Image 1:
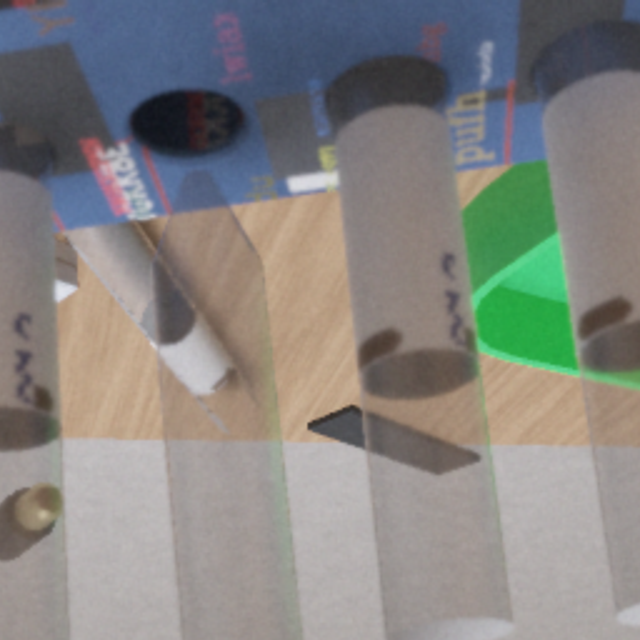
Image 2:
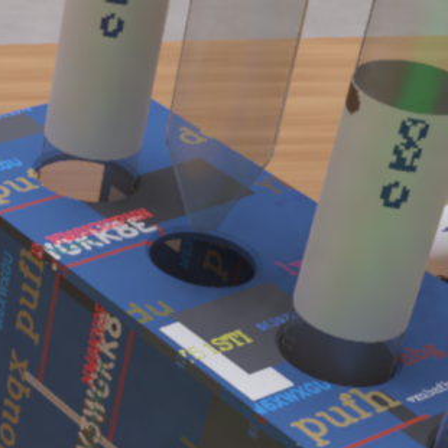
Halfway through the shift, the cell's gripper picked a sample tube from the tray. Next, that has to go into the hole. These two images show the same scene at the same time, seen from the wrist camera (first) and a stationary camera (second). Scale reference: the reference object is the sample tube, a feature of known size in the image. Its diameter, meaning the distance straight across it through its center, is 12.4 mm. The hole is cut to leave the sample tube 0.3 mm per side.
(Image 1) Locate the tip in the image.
x=197, y=177
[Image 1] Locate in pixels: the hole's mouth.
x=187, y=128
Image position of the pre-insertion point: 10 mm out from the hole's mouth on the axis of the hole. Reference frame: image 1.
x=193, y=209
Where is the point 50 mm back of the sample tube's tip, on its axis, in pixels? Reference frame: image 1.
x=240, y=615
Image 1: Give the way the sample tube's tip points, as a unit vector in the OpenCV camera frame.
[-0.10, -0.97, 0.21]
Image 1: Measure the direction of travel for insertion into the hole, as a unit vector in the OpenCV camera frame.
[-0.08, -0.97, 0.25]
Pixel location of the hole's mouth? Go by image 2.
x=203, y=255
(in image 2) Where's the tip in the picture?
x=202, y=225
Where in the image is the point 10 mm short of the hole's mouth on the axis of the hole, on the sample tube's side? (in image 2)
x=219, y=183
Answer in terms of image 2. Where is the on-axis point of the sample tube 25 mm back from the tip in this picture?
x=242, y=34
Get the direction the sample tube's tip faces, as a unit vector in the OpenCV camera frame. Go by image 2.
[-0.04, 0.80, 0.60]
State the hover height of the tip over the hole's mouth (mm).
5.0 mm
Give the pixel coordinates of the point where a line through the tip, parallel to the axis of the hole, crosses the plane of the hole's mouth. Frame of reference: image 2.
x=194, y=261
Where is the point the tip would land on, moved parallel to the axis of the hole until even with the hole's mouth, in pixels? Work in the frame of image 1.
x=194, y=137
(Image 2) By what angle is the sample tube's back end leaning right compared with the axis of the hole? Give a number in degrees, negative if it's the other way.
-0.8
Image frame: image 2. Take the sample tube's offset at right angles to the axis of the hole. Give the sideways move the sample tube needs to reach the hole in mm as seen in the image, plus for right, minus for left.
+0.9 mm
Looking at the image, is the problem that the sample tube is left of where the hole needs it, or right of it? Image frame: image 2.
It's left of it.
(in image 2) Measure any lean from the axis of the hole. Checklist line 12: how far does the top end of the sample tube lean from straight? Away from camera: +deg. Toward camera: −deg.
-2.4°
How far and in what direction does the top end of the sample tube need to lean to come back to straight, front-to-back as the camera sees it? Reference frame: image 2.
2.4° away from the camera
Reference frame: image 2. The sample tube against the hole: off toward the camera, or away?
toward the camera
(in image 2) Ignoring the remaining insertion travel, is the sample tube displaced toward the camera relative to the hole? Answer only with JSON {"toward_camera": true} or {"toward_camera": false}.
{"toward_camera": true}
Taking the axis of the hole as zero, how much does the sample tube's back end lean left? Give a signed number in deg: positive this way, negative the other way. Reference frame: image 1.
-1.3
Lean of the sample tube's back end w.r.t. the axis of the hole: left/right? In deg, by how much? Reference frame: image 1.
Right, 1.3°
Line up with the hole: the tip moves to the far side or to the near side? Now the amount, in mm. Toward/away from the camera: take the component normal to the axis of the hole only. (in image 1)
Near side, 1.7 mm
